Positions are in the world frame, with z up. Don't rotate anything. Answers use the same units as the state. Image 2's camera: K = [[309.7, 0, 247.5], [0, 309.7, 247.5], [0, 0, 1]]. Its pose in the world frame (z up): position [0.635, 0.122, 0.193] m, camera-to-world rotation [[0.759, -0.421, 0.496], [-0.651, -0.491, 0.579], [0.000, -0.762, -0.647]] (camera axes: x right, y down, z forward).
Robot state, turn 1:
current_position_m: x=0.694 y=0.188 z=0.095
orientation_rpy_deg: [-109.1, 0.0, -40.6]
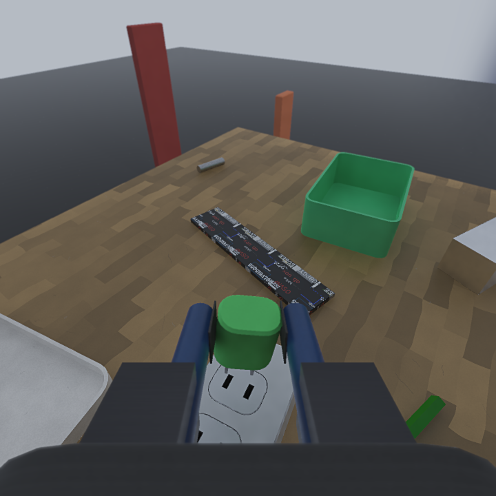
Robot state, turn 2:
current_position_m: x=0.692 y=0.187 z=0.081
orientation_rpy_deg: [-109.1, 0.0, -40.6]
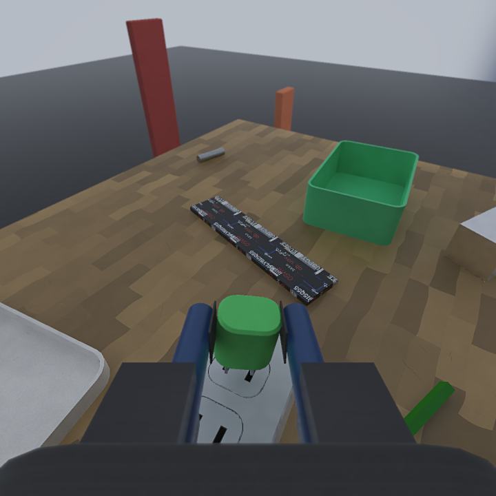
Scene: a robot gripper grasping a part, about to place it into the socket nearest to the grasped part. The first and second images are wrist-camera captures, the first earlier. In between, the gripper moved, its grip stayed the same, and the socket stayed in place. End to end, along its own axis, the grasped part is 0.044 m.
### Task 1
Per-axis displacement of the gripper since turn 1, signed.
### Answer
x=-0.002 y=-0.001 z=-0.014

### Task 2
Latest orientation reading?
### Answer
[-109.1, 0.0, -40.6]

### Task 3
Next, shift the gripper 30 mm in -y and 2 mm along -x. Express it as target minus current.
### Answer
x=-0.002 y=-0.030 z=0.000
